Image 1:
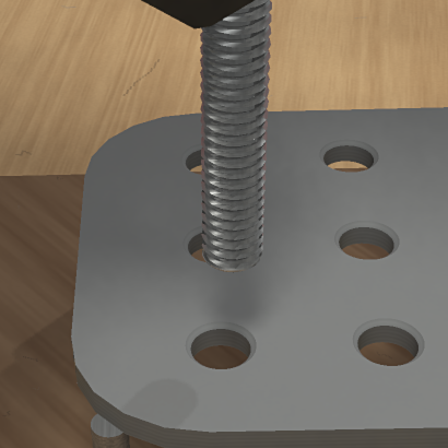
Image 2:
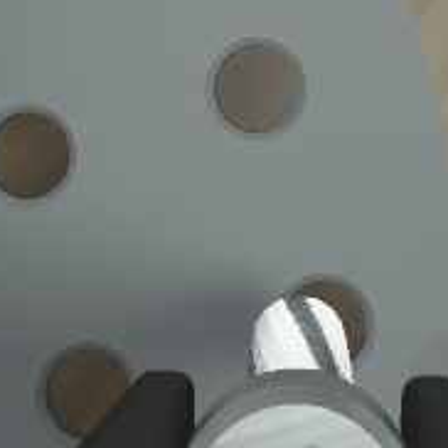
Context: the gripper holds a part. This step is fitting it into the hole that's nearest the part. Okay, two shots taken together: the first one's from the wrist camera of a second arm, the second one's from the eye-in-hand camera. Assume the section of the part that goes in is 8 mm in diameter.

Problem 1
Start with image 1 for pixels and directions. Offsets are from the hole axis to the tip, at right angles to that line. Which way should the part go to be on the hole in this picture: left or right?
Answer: left
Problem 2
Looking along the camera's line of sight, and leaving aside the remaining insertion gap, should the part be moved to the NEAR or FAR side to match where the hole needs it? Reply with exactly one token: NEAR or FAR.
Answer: NEAR
